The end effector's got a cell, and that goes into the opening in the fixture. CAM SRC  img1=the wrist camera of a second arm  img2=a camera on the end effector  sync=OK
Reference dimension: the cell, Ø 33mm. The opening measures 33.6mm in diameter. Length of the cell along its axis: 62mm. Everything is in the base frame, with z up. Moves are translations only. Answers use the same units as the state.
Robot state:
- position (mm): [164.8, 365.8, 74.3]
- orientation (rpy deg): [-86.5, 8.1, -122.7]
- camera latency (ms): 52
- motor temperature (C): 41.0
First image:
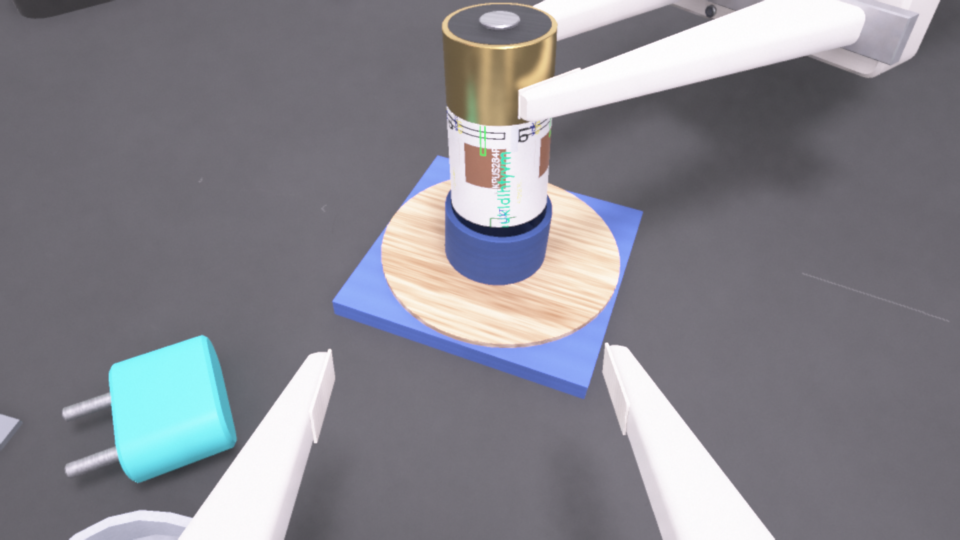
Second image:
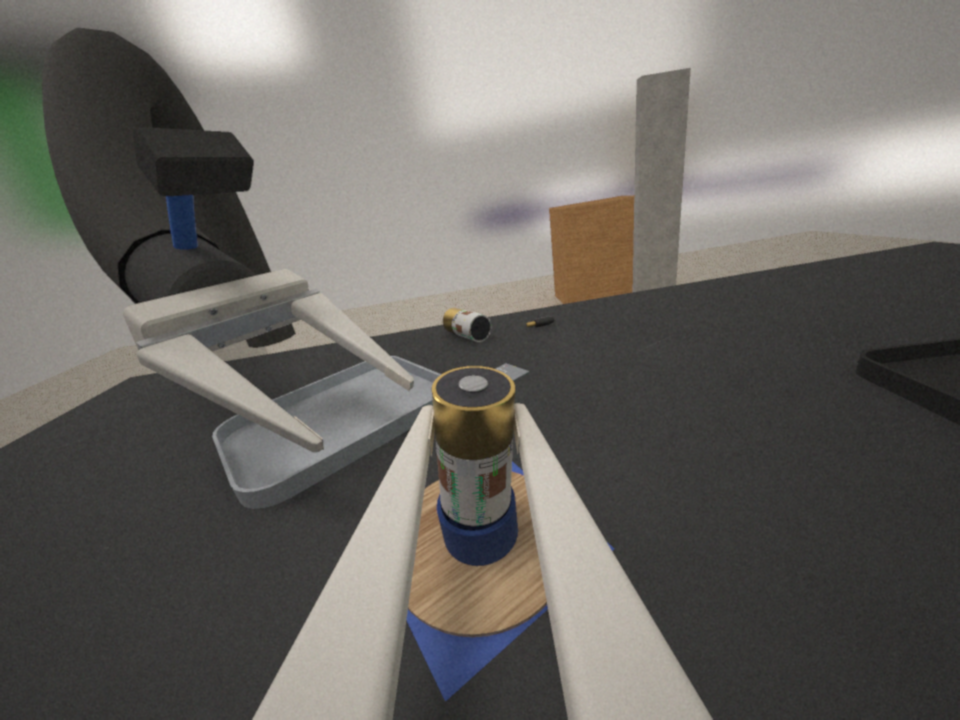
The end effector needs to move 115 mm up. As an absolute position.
[164.8, 365.8, 189.3]
